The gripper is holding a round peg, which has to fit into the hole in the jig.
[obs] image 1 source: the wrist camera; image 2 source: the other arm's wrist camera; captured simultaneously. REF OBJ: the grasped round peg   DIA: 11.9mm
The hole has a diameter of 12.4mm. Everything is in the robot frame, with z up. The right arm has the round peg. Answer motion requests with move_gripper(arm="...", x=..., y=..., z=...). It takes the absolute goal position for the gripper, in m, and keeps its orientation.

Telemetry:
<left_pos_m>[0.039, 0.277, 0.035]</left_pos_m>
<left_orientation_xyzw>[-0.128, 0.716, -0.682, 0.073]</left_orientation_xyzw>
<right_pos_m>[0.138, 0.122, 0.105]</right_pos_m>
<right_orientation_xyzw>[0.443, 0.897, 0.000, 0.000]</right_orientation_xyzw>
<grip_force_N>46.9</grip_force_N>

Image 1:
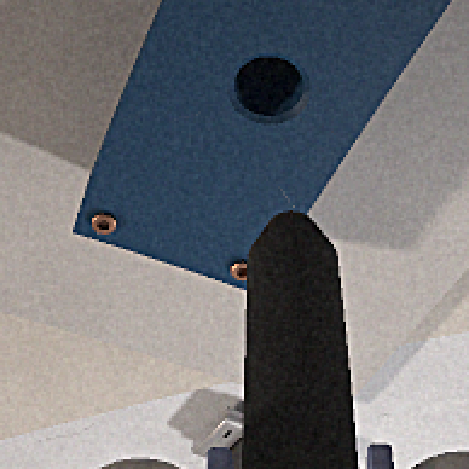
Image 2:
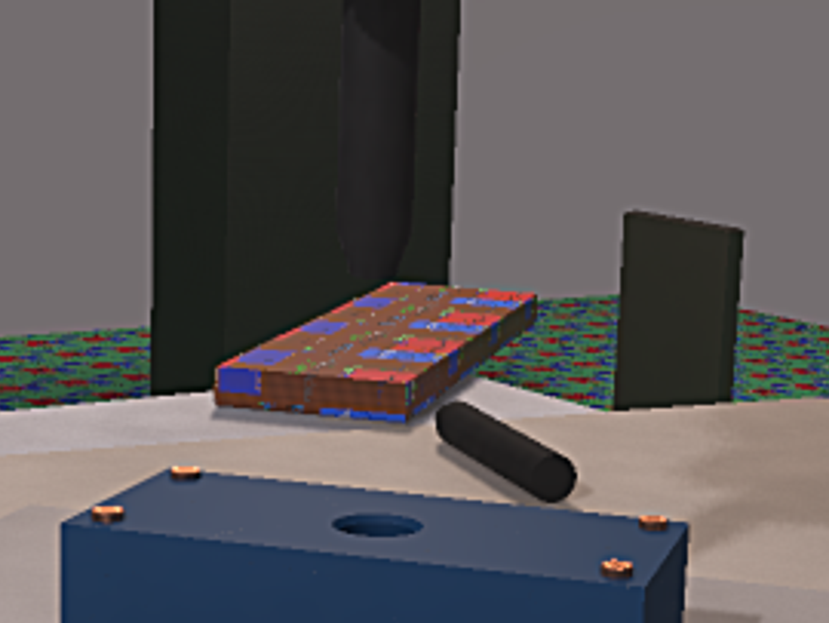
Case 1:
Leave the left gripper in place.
move_gripper(arm="left", x=0.039, y=0.277, z=0.035)
